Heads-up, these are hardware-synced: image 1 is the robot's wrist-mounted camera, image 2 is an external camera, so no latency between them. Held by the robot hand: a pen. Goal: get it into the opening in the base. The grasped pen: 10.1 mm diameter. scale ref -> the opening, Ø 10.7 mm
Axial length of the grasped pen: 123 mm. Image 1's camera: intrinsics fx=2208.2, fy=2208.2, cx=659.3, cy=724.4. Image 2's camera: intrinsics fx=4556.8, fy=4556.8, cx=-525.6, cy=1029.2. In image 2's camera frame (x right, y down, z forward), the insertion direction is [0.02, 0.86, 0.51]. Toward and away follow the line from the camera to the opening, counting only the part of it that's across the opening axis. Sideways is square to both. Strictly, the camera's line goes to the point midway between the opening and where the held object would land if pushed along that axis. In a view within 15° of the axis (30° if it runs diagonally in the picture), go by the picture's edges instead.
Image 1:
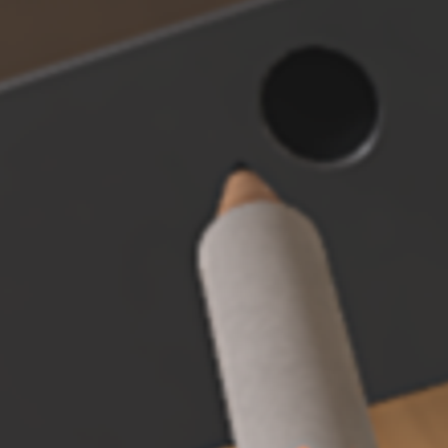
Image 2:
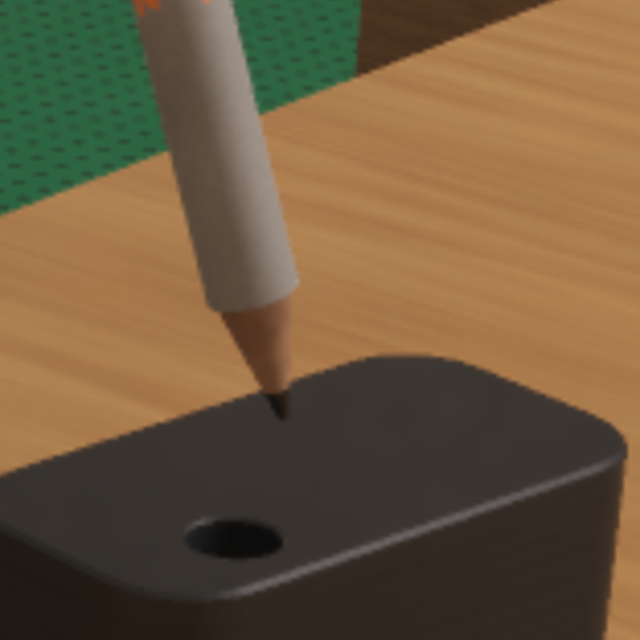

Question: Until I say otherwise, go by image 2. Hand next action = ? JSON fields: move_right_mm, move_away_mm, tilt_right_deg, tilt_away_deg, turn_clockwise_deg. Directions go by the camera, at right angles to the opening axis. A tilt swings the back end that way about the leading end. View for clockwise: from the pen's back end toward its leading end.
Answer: {"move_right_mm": -4.5, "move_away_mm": -3.3, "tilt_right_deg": 17, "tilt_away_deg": -2, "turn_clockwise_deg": 0}

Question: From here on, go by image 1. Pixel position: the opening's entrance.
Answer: [319, 107]

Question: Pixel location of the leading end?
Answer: [239, 166]

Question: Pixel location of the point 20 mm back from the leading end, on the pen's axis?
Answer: [269, 290]

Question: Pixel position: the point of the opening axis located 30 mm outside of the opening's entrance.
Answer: [276, 230]

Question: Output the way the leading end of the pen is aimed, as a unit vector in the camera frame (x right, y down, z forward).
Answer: [-0.25, -0.68, 0.69]

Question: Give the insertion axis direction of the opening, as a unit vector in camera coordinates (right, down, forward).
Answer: [-0.01, -0.56, 0.83]

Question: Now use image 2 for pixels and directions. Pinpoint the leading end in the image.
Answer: [284, 419]

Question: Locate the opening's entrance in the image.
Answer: [233, 537]

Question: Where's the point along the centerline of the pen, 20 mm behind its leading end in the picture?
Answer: [242, 249]

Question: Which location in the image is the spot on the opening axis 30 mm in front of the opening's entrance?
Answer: [252, 281]

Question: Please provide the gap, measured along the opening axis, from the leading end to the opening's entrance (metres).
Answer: 0.0130

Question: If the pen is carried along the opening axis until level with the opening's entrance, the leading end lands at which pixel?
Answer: [275, 527]

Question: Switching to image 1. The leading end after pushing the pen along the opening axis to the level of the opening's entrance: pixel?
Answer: [260, 116]

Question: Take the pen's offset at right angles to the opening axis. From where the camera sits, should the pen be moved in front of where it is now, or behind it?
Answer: in front
